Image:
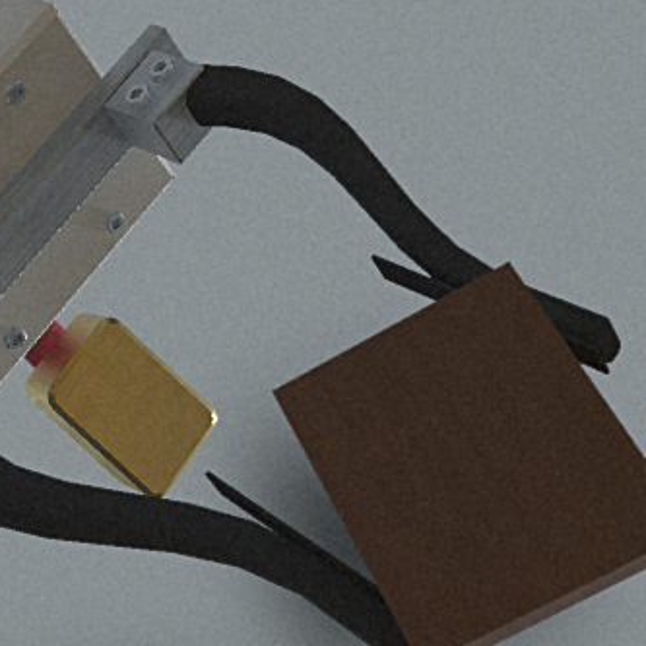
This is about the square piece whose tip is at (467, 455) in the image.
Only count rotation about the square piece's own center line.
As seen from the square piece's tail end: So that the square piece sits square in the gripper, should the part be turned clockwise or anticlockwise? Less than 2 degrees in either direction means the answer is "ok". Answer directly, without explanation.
clockwise

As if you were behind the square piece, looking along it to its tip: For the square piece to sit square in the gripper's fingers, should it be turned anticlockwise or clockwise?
clockwise

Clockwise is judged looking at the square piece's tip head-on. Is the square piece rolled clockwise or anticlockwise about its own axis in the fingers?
clockwise
